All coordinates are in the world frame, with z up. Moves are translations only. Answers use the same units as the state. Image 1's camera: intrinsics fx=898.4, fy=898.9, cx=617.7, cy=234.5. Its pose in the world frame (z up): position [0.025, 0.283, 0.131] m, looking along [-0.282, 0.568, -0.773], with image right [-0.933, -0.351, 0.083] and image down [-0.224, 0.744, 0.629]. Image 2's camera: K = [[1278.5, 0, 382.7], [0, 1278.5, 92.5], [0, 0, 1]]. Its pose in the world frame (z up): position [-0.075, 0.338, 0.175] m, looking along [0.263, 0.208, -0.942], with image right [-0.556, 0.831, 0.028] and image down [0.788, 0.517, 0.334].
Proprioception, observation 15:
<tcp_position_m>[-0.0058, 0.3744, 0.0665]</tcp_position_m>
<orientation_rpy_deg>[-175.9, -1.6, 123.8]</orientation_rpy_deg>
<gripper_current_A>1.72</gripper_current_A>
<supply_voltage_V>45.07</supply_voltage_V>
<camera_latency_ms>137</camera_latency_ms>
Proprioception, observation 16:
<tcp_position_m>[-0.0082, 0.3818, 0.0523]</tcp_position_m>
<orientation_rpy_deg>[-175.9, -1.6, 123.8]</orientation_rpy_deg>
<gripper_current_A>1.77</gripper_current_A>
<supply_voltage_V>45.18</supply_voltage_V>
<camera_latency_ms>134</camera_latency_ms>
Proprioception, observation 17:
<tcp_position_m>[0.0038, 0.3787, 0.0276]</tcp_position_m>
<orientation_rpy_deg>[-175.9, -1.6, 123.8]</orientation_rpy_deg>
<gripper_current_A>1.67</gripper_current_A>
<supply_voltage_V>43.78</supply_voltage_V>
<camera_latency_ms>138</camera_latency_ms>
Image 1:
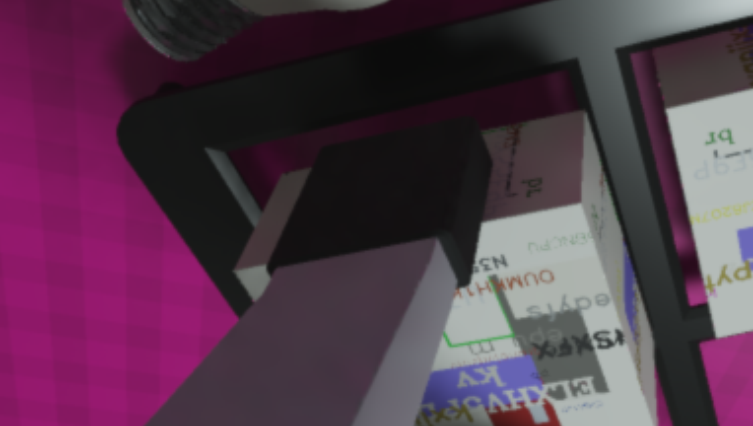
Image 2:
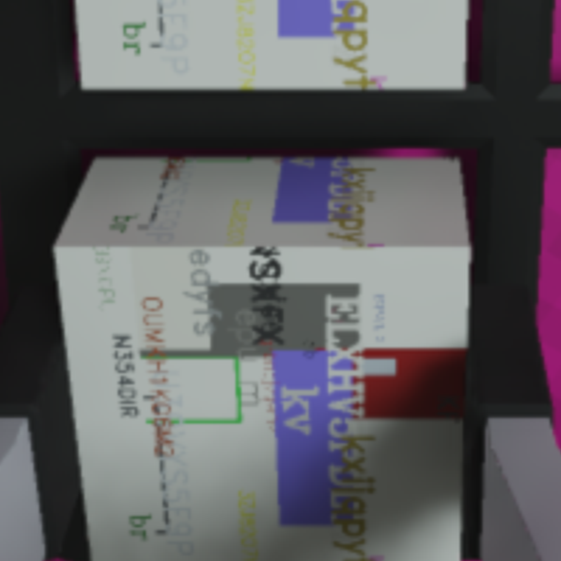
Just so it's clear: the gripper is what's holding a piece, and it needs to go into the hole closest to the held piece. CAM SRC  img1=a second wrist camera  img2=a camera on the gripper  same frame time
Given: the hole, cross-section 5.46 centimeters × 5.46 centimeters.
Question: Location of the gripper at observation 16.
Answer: [-0.0082, 0.3818, 0.0523]
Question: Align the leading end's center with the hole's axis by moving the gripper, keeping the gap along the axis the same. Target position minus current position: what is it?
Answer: [0.0044, 0.0026, 0.0000]
